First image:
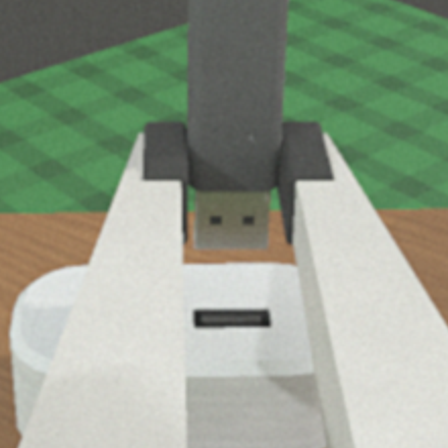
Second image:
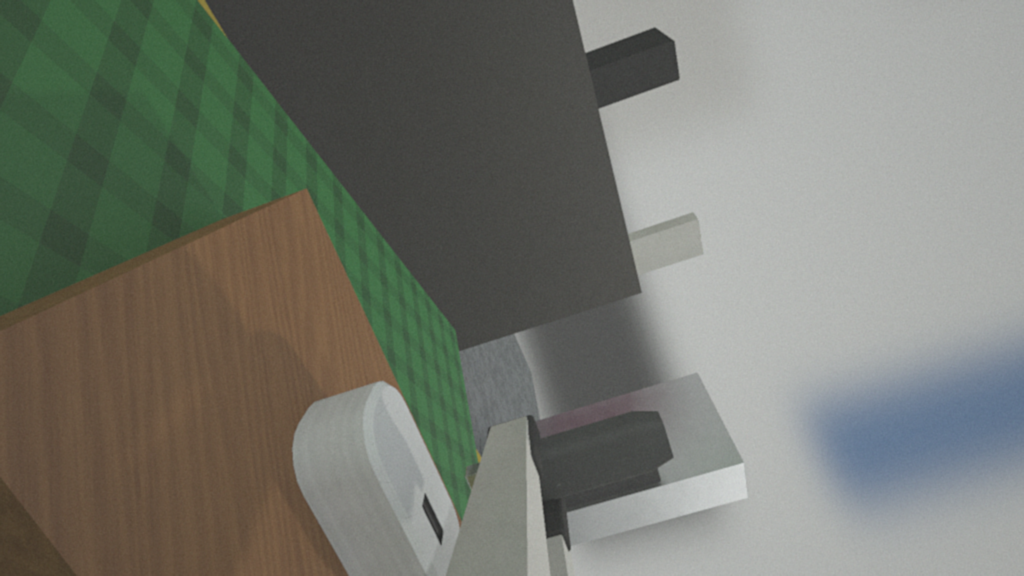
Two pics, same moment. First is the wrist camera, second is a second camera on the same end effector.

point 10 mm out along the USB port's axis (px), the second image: (471, 508)
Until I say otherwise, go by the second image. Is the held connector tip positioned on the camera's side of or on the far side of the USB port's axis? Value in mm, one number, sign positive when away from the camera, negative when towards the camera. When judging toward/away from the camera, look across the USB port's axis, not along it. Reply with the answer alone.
+5.2
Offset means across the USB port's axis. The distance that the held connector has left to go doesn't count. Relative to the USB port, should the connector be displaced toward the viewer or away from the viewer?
Toward the viewer
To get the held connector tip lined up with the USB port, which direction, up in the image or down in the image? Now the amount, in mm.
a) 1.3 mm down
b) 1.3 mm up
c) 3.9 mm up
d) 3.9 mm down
d
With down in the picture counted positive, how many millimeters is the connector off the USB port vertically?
-3.9 mm
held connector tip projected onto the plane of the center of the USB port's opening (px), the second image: (436, 500)
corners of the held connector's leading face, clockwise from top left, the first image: (193, 235), (266, 235), (268, 250), (194, 250)
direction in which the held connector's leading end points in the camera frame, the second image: [-0.94, 0.31, 0.11]
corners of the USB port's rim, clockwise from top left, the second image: (424, 491), (443, 531), (441, 546), (421, 506)
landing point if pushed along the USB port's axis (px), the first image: (229, 294)
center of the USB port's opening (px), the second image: (433, 519)
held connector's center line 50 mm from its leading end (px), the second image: (664, 434)
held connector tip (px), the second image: (473, 490)
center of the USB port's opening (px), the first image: (231, 318)
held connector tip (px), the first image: (230, 242)
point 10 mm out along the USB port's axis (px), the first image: (233, 267)
